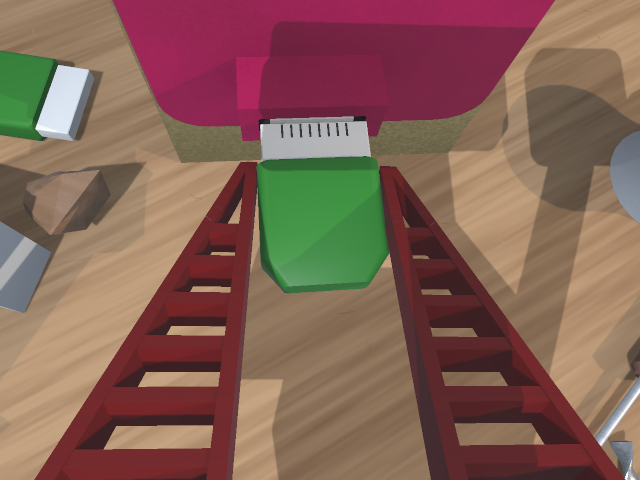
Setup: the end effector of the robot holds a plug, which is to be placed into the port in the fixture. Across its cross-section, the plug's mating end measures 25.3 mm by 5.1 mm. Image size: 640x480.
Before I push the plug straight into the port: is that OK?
Yes. It's lined up and straight, so push it straight in.

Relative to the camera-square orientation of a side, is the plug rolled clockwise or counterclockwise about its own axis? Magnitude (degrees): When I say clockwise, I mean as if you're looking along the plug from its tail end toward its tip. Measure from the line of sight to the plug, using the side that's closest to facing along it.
6° clockwise

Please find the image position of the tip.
(313, 127)

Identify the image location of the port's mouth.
(312, 123)

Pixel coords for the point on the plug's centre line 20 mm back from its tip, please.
(319, 204)

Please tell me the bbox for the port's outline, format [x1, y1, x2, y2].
[258, 116, 366, 131]

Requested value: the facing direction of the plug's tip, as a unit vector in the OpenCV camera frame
[-0.08, -0.95, 0.31]

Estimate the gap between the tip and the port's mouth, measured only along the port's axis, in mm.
1.1
